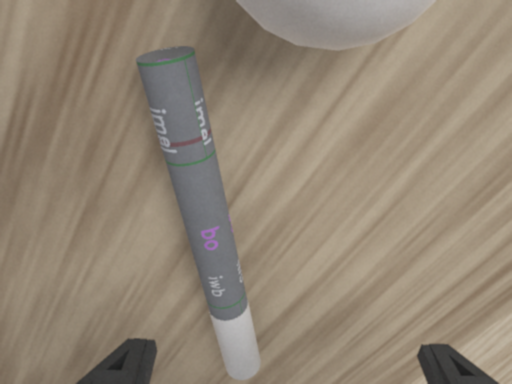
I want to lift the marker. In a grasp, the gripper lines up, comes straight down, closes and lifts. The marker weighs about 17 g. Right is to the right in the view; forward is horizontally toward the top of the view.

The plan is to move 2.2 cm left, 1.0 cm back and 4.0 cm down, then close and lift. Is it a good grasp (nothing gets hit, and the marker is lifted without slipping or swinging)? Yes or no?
No
